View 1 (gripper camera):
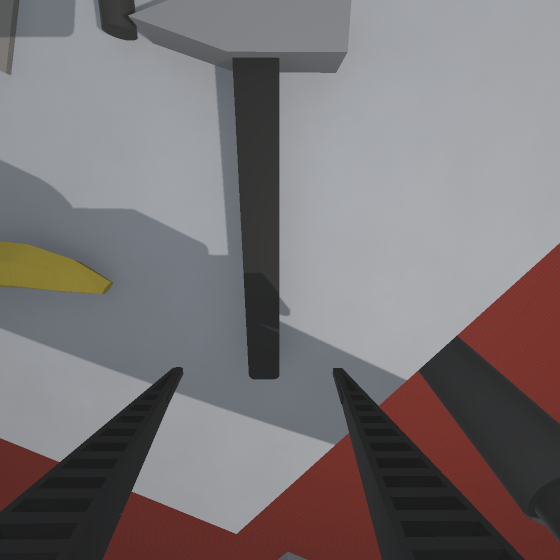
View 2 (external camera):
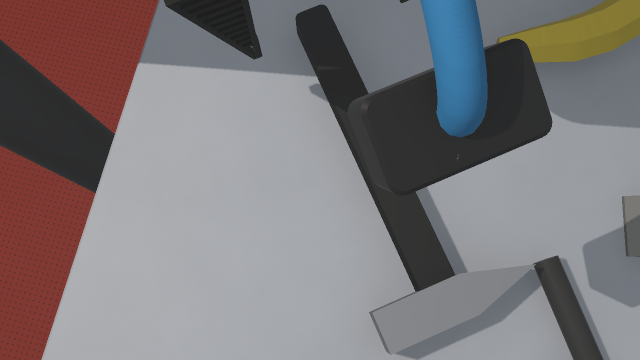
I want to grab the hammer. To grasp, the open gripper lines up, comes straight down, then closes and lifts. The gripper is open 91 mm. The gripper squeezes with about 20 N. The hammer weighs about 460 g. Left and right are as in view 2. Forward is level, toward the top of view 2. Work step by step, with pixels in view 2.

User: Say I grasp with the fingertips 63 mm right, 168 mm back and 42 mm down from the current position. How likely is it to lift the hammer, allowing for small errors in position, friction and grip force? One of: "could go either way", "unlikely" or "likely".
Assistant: Open fingertips: (365, 339) and (500, 281)
Their height above the table: 6 mm
Way in: a finger hits the hammer at (513, 282).
Answer: unlikely
